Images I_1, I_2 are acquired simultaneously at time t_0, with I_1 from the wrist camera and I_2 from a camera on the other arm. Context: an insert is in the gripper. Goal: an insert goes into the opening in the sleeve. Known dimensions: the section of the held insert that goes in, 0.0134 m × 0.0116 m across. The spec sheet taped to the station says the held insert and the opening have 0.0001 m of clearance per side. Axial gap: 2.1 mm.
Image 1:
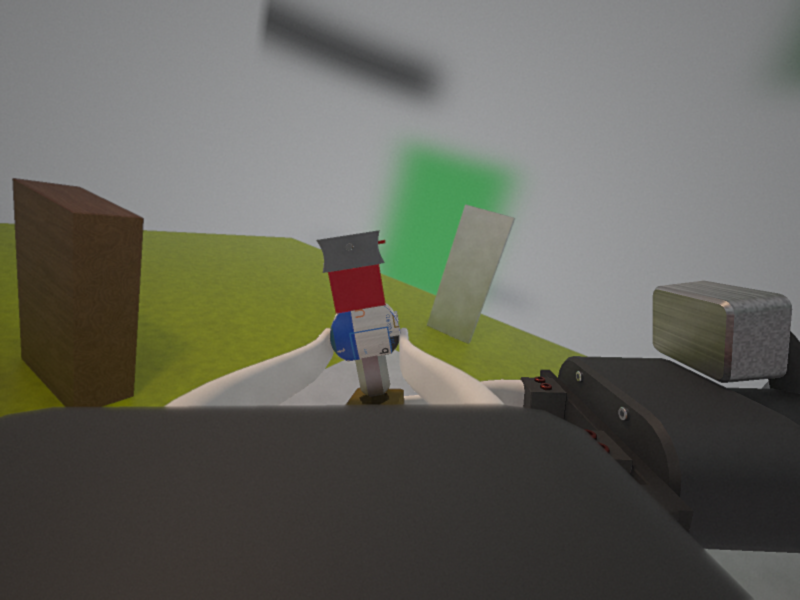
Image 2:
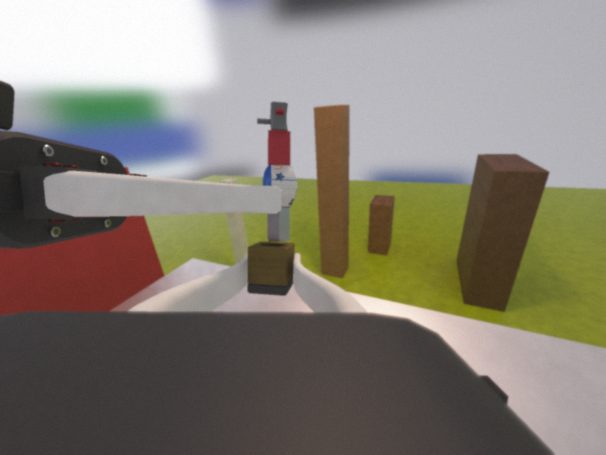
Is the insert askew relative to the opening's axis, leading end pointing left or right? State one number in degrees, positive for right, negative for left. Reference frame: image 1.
5.4

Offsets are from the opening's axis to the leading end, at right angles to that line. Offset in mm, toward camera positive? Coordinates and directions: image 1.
-3.0 mm

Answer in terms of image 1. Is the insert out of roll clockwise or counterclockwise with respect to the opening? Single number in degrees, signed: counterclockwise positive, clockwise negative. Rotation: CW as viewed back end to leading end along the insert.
16.6
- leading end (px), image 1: [376, 390]
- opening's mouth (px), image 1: [374, 398]
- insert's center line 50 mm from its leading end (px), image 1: [356, 280]
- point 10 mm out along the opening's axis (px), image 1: [373, 376]
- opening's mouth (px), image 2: [272, 244]
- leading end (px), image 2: [278, 241]
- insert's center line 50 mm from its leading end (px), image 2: [278, 148]
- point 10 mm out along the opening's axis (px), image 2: [272, 226]
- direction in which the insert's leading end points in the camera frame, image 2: [0.00, 1.00, -0.01]
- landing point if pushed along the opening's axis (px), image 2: [278, 244]
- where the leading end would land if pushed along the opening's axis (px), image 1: [376, 394]
